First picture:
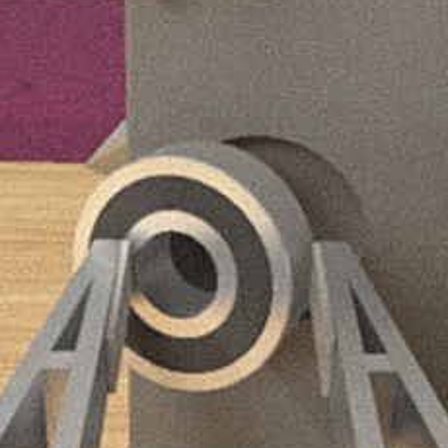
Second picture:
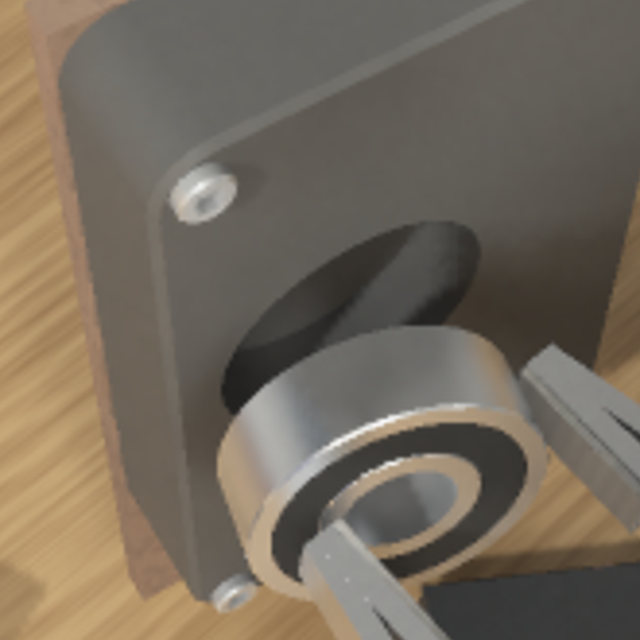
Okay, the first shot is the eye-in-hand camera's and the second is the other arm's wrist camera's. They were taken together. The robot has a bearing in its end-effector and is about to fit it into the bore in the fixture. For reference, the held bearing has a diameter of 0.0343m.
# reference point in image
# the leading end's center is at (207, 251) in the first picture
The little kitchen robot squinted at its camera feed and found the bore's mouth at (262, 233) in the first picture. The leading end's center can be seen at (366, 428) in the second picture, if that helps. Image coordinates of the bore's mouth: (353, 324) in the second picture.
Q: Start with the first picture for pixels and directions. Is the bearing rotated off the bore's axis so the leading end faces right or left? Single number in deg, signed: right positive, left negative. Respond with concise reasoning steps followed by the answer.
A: Leading end at (207, 251)
10 mm back along its center line: (179, 272)
If it were straight, that would be at (193, 284)
The difference has a component of 17.1 px left
At about 7.02 px/mm, that's 17.1 / 7.02 = 2.4 mm
Its tail end leans asin(2.4 / 10) = 14° that way, so its leading end points right
Answer: +14
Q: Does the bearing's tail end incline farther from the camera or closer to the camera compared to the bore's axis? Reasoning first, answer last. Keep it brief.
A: Leading end at (207, 251)
10 mm back along its center line: (179, 272)
If it were straight, that would be at (193, 284)
The difference has a component of 4.8 px closer to the camera
At about 6.09 px/mm, that's 4.8 / 6.09 = 0.8 mm
Its tail end leans asin(0.8 / 10) = 5° that way, so its leading end points farther from the camera
Answer: Closer
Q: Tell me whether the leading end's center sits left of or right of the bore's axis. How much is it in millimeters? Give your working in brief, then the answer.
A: Leading end at (207, 251), bore at (262, 233)
Gap along the axis ≈ 13.4 mm
Pushed straight in, it lands at (223, 212)
Its miss has a component of 43.2 px left
Scale that way ≈ 6.01 px/mm
Offset = 43.2 / 6.01 = 7.2 mm
Answer: 7.2 mm left
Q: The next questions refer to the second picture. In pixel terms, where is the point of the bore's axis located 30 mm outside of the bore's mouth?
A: (497, 531)
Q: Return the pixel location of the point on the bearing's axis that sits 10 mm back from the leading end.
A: (397, 501)
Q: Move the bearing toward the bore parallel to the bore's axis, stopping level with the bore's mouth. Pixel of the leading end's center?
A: (303, 337)
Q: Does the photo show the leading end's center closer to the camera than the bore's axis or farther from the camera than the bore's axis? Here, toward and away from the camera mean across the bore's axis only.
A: Closer
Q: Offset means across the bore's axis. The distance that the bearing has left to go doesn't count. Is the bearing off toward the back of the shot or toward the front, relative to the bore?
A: Toward the front
